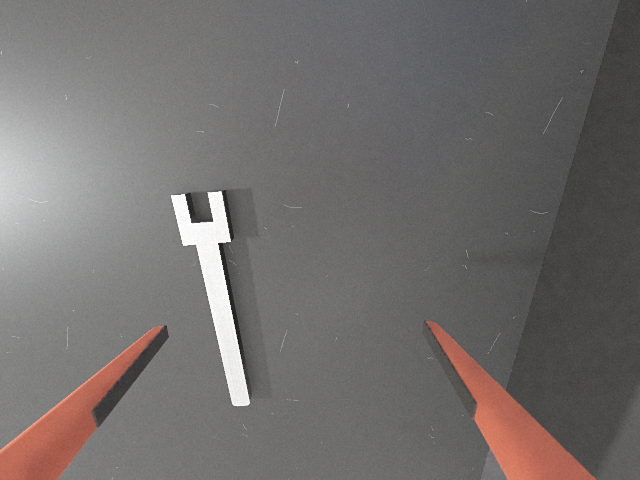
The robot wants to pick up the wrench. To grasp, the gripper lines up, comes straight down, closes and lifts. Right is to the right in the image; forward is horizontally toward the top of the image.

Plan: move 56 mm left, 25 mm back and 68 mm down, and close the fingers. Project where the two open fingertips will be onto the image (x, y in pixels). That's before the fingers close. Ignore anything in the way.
(141, 301) and (301, 298)

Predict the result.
It's held firmly, and lifts cleanly.

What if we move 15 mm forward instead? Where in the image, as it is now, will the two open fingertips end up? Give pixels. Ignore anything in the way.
(161, 299) and (426, 294)

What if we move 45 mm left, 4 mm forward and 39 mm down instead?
(118, 282) and (316, 278)

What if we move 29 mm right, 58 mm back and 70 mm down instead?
(269, 339) and (419, 336)
